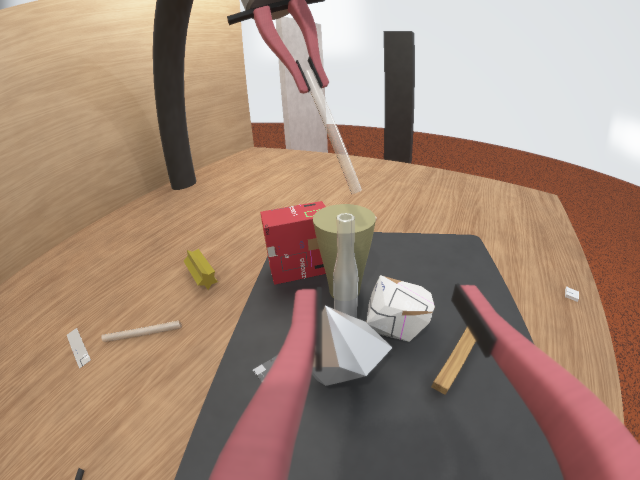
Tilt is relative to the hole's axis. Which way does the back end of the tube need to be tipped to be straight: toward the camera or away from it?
The back end needs to be tipped toward the camera.

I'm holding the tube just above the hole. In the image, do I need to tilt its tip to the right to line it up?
No

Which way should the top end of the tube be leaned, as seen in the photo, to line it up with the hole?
Right

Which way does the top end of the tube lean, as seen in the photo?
Left

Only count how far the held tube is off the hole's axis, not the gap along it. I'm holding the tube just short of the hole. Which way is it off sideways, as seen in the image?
Right.

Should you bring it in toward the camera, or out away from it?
In toward the camera
